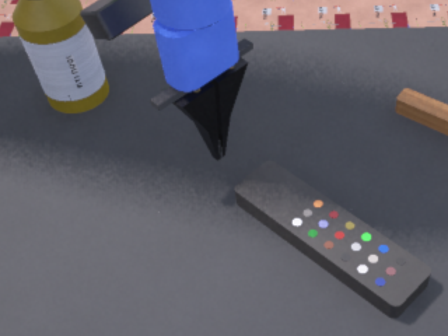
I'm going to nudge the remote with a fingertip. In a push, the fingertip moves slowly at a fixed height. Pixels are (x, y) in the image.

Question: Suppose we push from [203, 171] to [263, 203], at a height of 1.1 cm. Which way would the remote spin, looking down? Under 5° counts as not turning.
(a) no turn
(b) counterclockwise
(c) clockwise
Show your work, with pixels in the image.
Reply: In the image, it goes mostly right.
The center of mass is at [327, 233].
The push's line passes through the center of mass.
Pushing right, through the center of mass, slides it with almost no turn.
Answer: a
